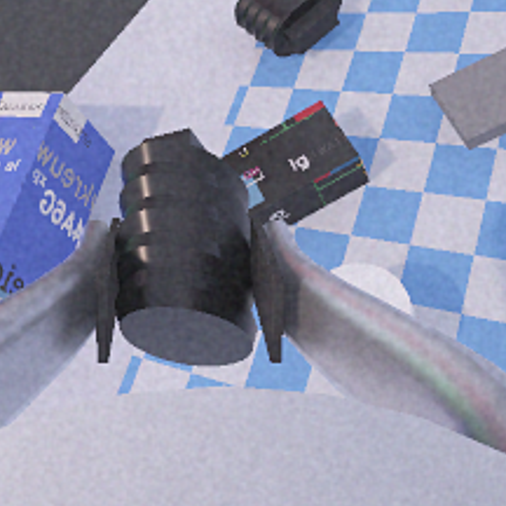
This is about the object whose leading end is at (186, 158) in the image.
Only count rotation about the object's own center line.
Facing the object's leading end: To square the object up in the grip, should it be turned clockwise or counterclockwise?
Counterclockwise
